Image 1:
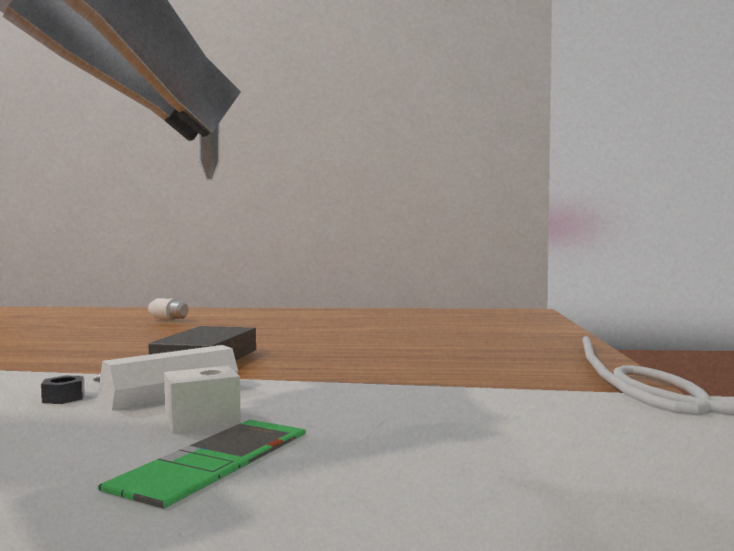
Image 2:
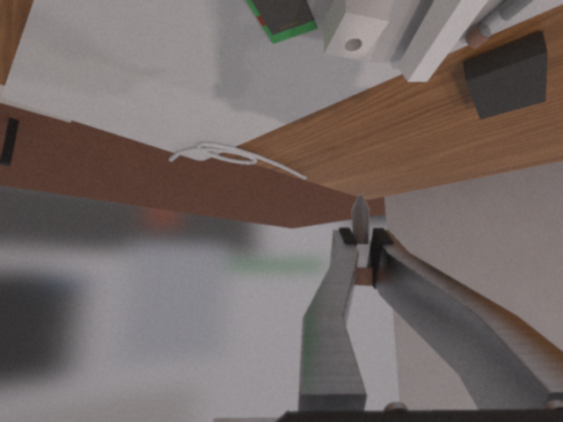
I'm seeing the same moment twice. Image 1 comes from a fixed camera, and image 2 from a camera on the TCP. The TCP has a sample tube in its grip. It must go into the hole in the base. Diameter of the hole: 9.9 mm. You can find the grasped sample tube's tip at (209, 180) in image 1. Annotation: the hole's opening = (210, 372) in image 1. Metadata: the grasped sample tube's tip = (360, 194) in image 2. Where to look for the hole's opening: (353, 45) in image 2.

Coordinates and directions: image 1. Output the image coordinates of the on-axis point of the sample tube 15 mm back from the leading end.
(209, 147)
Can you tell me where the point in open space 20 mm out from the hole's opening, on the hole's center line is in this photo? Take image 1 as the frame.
(209, 330)
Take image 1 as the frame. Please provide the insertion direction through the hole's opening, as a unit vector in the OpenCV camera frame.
[0.01, 1.00, 0.08]
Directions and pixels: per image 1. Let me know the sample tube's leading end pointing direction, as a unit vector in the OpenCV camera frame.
[-0.04, 0.99, 0.11]
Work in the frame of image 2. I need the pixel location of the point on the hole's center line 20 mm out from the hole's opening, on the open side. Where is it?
(355, 75)
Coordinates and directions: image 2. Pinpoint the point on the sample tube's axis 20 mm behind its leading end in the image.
(360, 232)
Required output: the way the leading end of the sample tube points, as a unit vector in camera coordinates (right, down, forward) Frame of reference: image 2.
[0.05, -0.98, 0.20]
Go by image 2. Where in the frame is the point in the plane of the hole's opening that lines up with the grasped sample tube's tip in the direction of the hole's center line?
(352, 47)
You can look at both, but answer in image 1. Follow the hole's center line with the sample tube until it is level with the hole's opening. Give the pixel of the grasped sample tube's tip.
(214, 371)
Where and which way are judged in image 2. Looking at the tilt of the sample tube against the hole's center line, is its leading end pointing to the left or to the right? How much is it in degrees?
3° right
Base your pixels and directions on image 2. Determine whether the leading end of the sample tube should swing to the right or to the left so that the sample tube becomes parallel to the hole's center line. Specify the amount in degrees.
3° left
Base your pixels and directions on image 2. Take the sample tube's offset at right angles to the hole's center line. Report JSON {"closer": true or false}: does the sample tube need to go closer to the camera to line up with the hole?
{"closer": true}
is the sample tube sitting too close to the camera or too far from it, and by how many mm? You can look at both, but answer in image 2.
too far from the camera, 1.9 mm
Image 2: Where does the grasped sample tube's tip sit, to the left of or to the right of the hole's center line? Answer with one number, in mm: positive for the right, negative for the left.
-0.6
